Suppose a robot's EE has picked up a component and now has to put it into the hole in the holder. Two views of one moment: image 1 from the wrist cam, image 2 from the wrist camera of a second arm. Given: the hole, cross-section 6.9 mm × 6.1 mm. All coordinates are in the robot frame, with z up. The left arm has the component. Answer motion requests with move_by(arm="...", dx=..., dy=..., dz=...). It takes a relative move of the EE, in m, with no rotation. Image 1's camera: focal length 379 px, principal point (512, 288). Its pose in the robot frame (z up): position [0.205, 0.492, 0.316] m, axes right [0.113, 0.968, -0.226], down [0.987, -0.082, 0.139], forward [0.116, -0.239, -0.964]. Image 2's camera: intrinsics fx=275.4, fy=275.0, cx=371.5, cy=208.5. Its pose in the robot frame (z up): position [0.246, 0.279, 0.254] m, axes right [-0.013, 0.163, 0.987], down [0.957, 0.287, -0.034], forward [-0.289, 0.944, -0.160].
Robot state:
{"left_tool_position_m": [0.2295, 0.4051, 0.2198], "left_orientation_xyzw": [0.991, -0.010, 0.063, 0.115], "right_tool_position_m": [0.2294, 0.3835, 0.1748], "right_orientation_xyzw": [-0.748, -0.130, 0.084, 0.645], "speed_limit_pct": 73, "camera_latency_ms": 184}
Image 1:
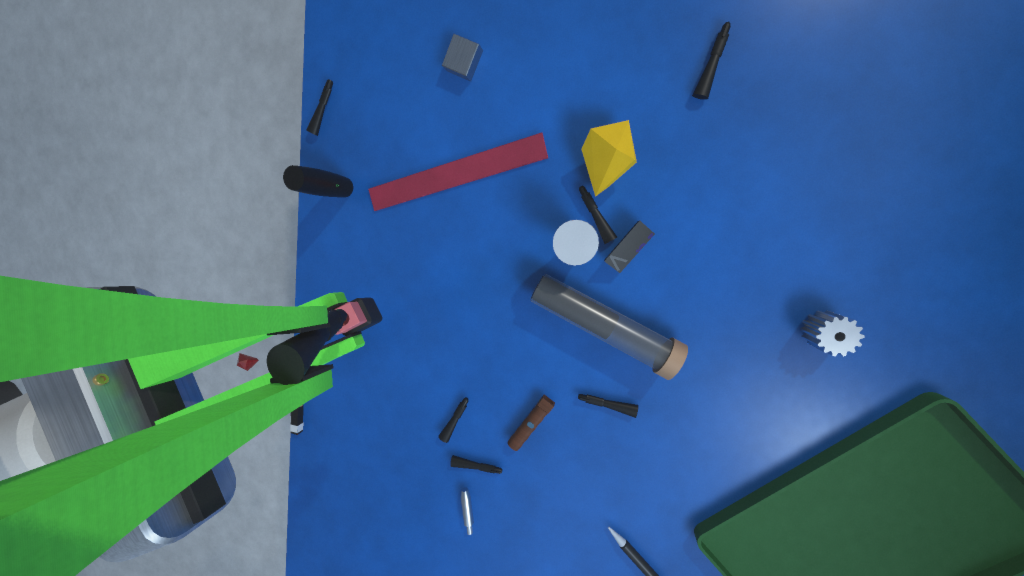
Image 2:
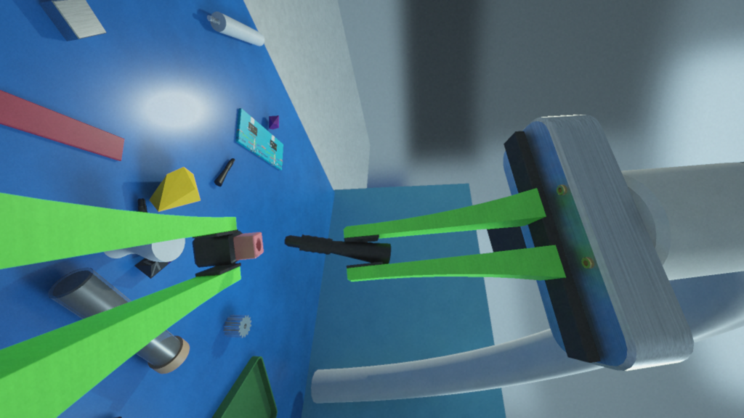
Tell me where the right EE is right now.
[0.2294, 0.3835, 0.1748]
